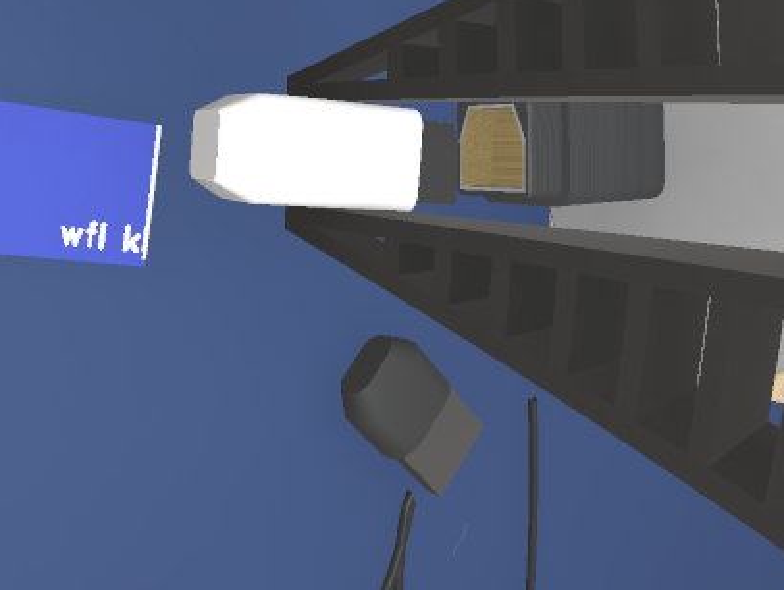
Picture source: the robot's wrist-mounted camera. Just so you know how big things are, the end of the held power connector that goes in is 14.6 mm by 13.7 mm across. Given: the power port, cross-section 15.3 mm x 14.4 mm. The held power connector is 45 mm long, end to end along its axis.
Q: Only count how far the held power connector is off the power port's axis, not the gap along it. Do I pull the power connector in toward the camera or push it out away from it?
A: Pull it in toward the camera, 2.1 mm.
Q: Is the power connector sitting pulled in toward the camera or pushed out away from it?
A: Pushed out away from the camera, 2.1 mm.
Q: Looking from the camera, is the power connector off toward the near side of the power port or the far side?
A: Far side
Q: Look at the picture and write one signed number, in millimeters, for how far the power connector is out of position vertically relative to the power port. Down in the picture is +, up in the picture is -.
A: +2.4 mm
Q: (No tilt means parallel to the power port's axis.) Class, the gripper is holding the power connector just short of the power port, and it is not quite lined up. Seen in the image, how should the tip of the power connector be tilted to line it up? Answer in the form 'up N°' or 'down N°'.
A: up 4.8°
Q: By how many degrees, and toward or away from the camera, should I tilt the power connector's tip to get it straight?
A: 9.1 degrees, away from the camera.
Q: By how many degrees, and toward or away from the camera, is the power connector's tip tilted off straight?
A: 9.1 degrees, toward the camera.
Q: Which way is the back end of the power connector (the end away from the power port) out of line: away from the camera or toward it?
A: Away from the camera
